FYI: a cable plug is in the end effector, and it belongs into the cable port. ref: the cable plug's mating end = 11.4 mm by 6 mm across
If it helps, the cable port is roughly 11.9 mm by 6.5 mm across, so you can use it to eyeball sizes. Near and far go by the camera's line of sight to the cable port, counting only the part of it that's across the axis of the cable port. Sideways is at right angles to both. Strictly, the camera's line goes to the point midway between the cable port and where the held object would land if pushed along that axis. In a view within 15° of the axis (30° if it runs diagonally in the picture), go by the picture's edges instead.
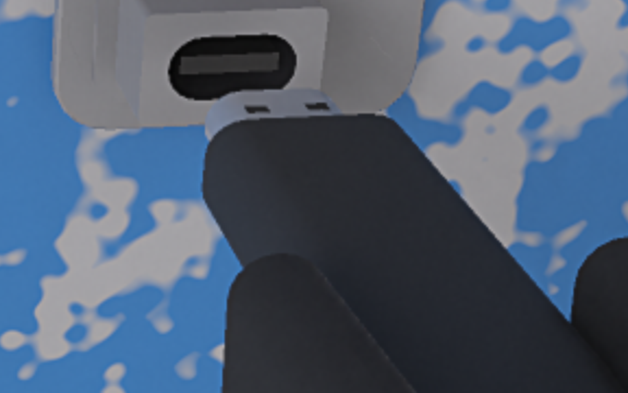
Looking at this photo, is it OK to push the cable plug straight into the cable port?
Yes. It's lined up and straight, so guide it straight in.
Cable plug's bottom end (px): x=269, y=119
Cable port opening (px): x=232, y=67
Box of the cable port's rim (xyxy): [168, 34, 296, 100]
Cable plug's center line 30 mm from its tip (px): x=424, y=336
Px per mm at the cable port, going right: 11.1
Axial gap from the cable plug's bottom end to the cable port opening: 9.7 mm
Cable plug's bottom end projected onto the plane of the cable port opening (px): x=231, y=67
